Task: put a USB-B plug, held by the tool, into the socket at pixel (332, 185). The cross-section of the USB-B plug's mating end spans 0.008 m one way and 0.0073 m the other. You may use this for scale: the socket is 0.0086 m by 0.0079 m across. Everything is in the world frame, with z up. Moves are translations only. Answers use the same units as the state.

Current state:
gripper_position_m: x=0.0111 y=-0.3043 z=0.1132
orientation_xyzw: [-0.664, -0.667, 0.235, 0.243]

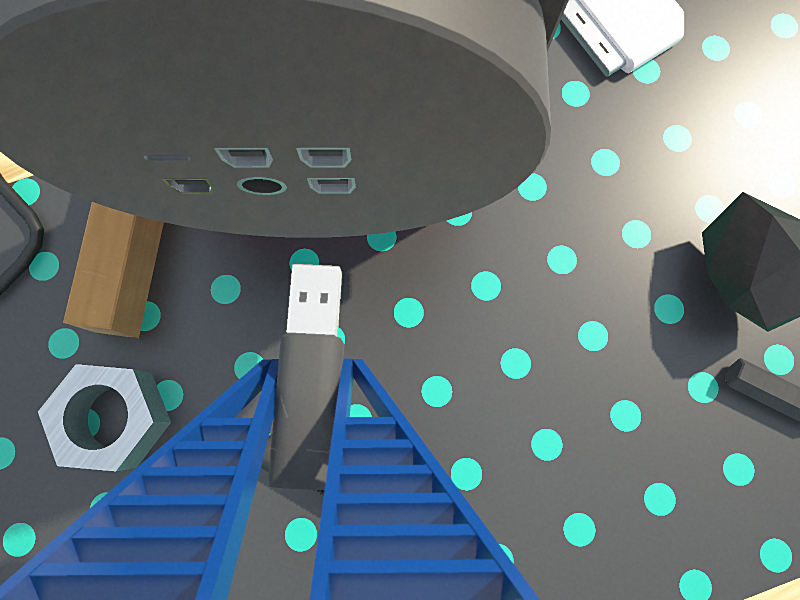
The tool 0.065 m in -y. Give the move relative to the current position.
x=0.0000 y=-0.0650 z=0.0000
